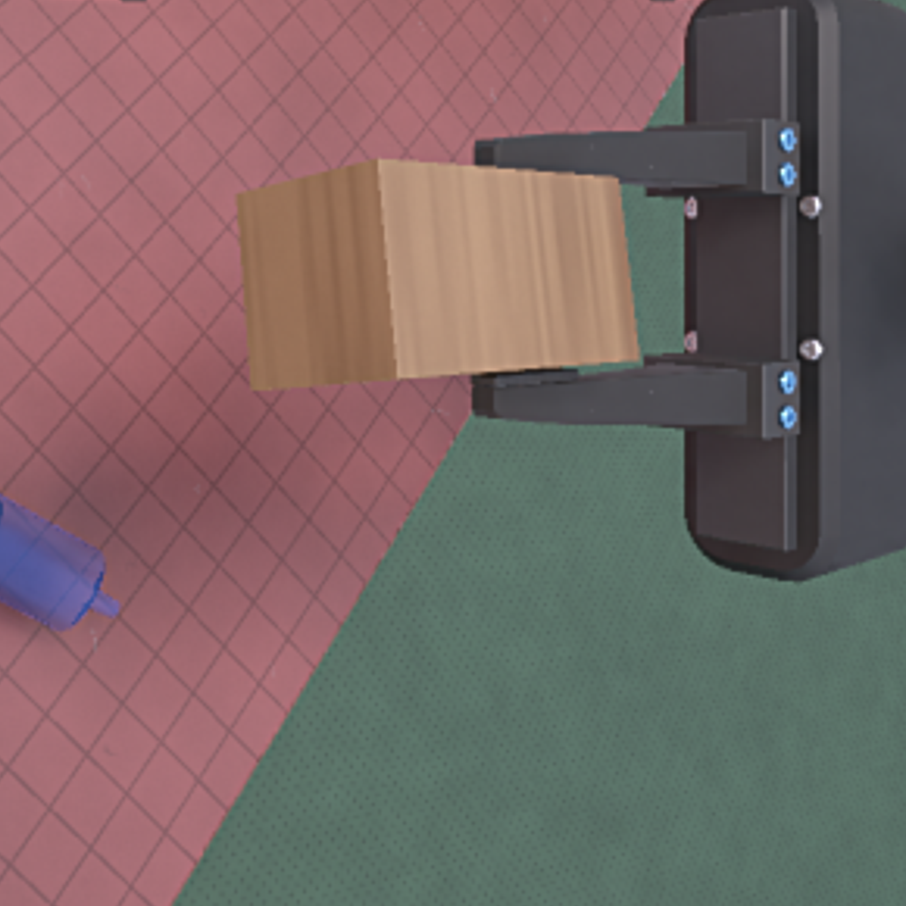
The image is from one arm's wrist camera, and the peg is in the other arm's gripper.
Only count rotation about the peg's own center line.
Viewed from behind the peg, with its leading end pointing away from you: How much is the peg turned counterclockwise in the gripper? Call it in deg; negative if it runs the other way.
-8
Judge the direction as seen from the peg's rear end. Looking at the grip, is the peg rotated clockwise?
Yes
